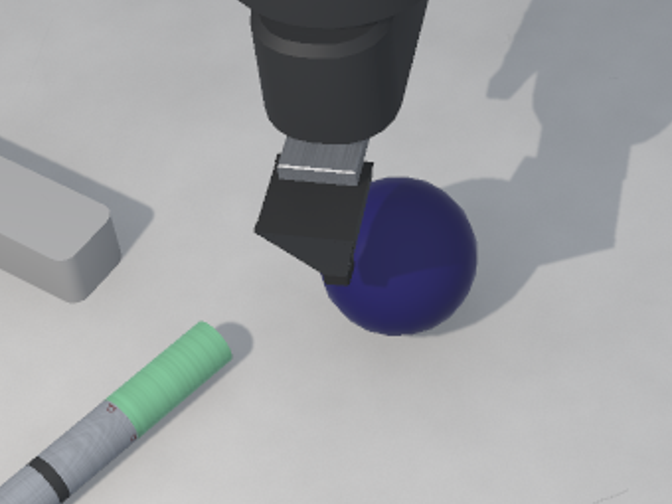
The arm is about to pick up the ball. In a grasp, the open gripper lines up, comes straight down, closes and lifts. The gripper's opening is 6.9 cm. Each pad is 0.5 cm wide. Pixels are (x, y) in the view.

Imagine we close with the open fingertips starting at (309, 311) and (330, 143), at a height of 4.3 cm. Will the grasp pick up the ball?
No.
